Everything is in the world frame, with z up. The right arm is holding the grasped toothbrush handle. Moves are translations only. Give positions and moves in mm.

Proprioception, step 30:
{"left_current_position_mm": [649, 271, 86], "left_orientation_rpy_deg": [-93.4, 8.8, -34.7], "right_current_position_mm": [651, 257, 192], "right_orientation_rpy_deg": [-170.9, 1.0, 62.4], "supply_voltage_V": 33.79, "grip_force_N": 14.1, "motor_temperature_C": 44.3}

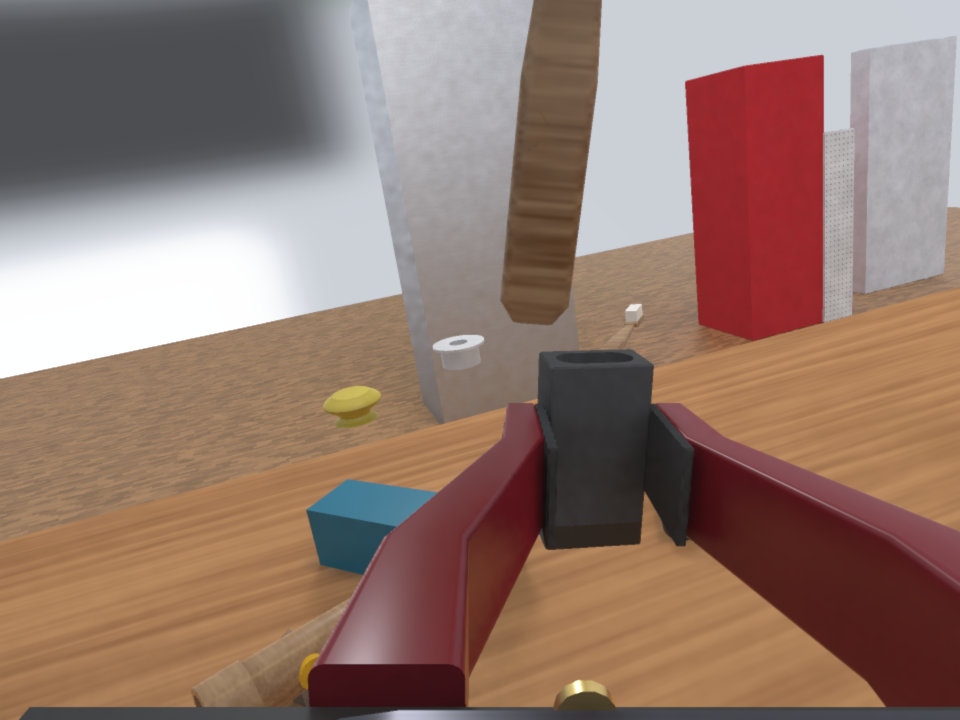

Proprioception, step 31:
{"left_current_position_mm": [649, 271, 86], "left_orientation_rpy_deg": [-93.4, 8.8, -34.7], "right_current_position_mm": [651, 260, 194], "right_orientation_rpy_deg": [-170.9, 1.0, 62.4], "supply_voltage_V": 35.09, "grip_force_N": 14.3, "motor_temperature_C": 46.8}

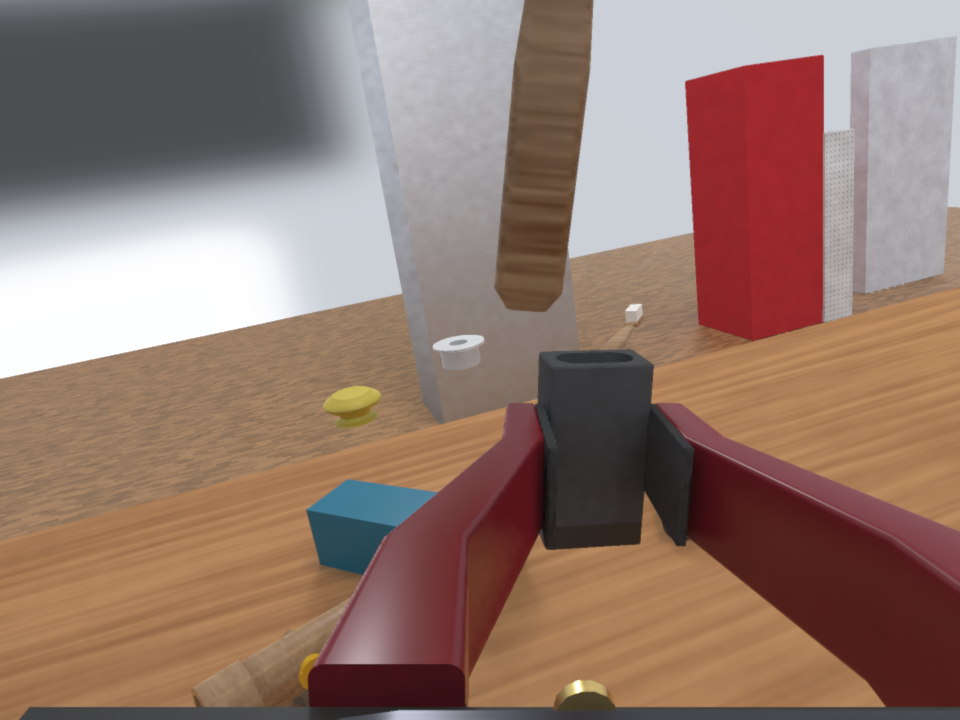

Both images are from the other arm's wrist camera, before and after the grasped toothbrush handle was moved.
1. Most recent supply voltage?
35.09 V

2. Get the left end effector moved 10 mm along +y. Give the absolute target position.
[649, 281, 86]

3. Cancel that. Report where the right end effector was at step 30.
[651, 257, 192]
